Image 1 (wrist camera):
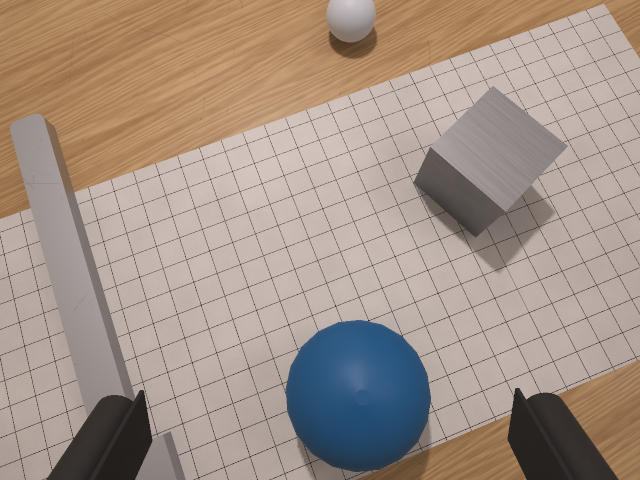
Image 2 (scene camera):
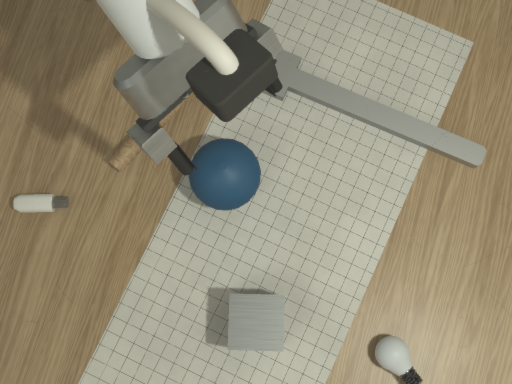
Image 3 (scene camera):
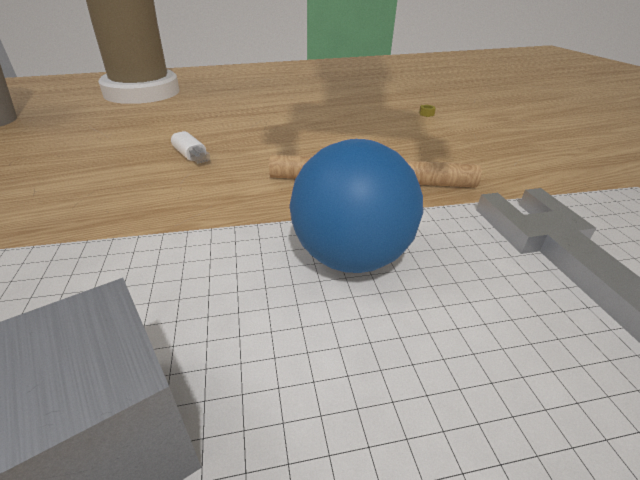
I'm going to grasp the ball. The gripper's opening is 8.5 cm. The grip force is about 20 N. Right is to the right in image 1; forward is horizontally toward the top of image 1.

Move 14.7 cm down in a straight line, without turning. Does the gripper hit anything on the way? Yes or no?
Yes
